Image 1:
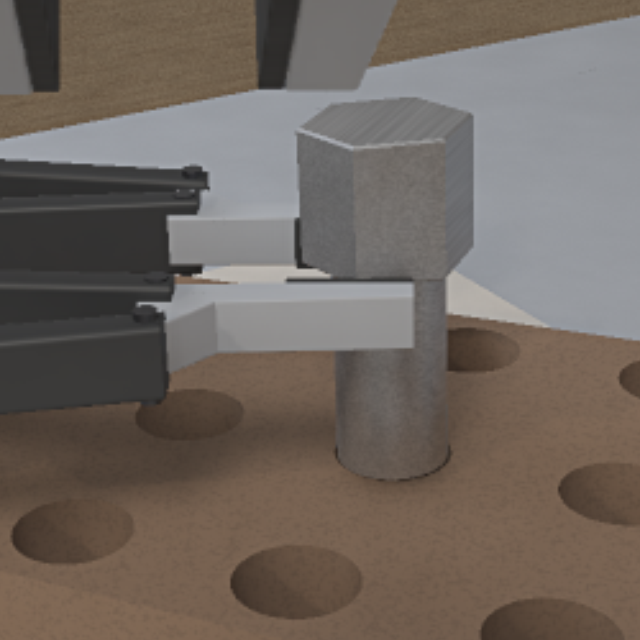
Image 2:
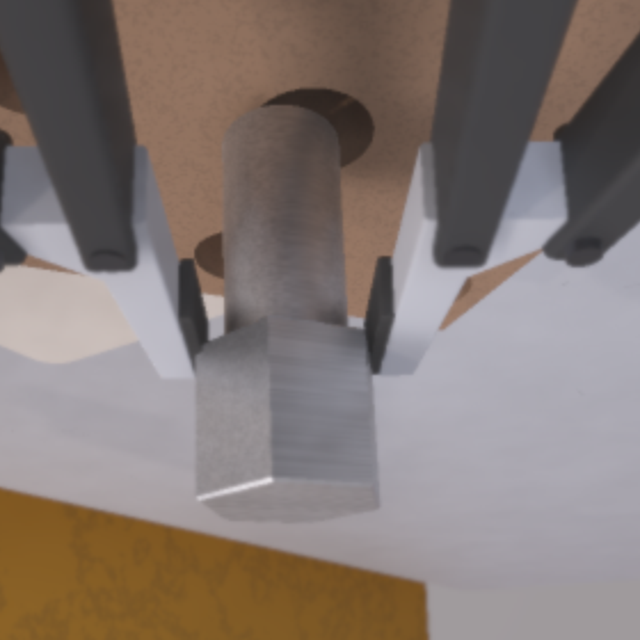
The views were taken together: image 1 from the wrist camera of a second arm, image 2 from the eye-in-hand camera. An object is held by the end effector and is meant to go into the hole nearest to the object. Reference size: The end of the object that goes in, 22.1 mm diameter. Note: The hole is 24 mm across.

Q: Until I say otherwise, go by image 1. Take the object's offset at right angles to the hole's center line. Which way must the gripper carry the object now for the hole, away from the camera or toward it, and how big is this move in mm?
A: Away from the camera, 5.9 mm.
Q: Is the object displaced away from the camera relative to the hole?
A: No
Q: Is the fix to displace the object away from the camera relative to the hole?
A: Yes
